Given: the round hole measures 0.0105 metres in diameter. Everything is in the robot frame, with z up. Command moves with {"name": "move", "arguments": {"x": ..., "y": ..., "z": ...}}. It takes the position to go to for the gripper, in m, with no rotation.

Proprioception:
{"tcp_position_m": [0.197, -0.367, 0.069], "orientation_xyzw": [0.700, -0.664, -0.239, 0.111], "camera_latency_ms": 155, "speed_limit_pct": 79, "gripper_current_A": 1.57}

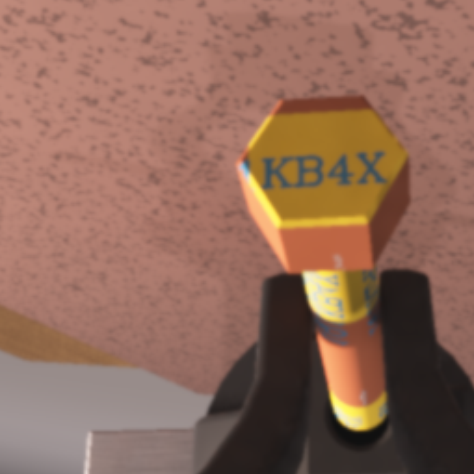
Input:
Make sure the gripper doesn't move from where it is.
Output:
{"name": "move", "arguments": {"x": 0.197, "y": -0.367, "z": 0.069}}
